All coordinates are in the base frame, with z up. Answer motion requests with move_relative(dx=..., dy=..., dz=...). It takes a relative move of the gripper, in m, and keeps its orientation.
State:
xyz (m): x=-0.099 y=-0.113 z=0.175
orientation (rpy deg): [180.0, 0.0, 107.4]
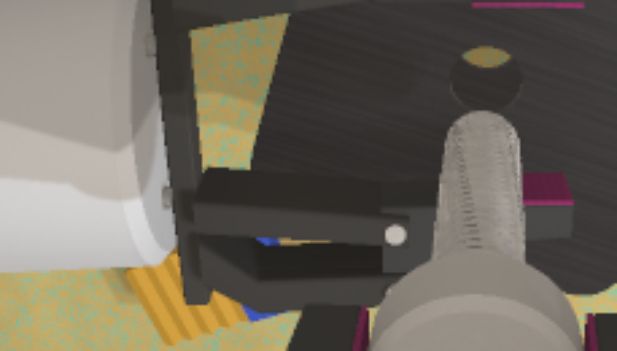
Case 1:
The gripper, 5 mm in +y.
move_relative(dx=0.000, dy=0.005, dz=0.000)
